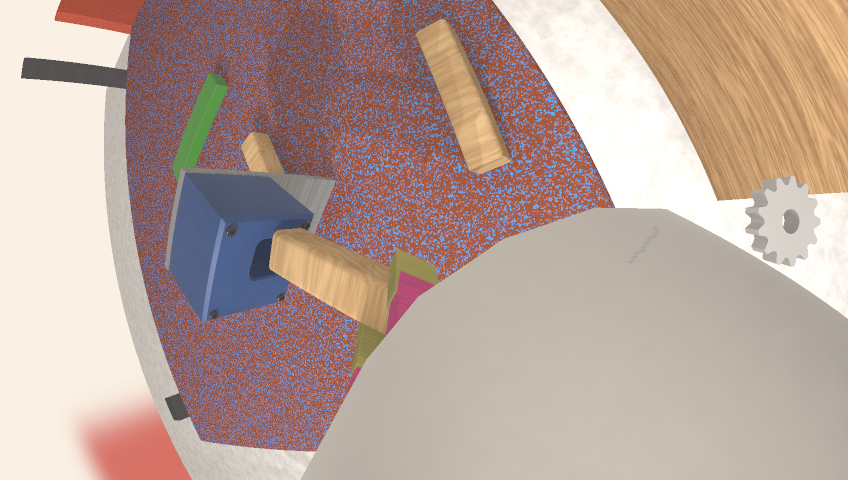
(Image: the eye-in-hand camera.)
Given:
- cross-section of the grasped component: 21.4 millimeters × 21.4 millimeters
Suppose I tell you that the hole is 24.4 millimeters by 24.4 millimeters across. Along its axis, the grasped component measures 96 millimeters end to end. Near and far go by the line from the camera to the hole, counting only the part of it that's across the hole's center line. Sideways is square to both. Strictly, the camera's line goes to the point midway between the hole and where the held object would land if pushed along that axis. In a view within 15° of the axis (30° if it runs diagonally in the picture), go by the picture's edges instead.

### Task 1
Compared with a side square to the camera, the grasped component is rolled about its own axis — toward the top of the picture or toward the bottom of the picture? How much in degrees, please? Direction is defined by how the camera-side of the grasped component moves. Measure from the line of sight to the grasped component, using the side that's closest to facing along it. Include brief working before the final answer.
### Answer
Across its tip, its midline runs from (283, 267) to (289, 229)
Square to the camera, that would run from (277, 266) to (295, 230)
So it's rolled about 26° toward the bottom of the picture
Final answer: 26° down
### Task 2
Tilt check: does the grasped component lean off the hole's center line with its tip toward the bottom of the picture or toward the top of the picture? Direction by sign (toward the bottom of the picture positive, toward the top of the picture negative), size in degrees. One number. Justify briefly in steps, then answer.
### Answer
Tip at (286, 248)
50 mm back along its center line: (360, 287)
If it were straight, that would be at (353, 310)
The difference has a component of 21.3 px toward the top of the picture
At about 2.25 px/mm, that's 21.3 / 2.25 = 9.5 mm
Its tail end leans asin(9.5 / 50) = 11° that way, so its tip points toward the bottom of the picture
Final answer: 11
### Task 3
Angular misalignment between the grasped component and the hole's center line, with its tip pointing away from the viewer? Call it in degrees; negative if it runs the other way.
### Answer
9
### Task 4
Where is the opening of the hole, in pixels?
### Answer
(272, 258)
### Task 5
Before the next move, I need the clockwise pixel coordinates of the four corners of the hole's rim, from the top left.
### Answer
(259, 240), (296, 236), (283, 273), (248, 280)
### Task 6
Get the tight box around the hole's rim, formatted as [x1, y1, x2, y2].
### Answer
[248, 236, 296, 280]
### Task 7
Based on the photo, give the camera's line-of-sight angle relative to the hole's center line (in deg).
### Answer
52
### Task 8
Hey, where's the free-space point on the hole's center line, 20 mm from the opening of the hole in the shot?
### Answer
(294, 281)
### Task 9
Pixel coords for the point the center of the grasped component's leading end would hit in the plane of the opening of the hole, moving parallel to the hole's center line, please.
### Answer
(282, 244)
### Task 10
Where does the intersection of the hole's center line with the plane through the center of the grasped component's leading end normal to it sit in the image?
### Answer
(276, 262)
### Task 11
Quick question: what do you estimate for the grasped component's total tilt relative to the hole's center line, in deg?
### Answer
14
